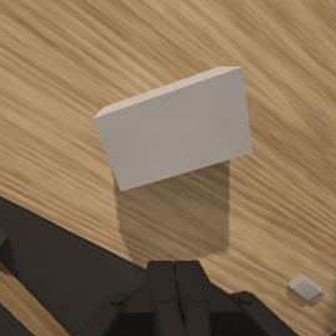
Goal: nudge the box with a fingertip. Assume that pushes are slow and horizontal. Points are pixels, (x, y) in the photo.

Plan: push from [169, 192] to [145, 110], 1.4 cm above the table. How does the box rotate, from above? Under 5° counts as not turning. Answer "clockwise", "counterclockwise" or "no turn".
clockwise

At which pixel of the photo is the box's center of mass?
[171, 127]

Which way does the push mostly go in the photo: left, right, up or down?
up
